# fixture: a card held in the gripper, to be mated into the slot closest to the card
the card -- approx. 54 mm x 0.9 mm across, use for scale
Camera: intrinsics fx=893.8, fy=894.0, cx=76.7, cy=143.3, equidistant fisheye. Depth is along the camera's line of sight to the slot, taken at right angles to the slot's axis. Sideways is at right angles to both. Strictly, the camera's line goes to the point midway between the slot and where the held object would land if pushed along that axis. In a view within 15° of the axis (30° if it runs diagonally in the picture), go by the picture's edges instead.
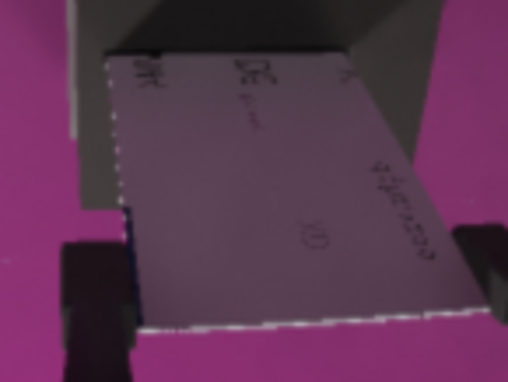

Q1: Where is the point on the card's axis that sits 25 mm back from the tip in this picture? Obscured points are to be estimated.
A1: (248, 111)

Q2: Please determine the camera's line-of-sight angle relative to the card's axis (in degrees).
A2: 28

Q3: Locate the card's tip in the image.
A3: (227, 55)

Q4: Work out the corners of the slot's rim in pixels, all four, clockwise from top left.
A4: (105, 51), (350, 48), (349, 59), (105, 62)

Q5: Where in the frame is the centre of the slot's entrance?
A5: (231, 55)

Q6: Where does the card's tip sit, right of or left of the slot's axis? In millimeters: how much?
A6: 0.7 mm left

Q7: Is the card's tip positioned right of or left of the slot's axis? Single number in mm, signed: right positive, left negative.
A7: -0.7

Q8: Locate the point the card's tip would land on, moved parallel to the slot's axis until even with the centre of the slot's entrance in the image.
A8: (227, 55)

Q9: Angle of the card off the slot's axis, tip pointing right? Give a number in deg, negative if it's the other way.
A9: 0

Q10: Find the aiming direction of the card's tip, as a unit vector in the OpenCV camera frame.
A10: [-0.02, -0.53, 0.85]

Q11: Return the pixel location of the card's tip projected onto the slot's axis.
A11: (231, 55)

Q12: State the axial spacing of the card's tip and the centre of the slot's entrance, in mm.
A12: 0.2
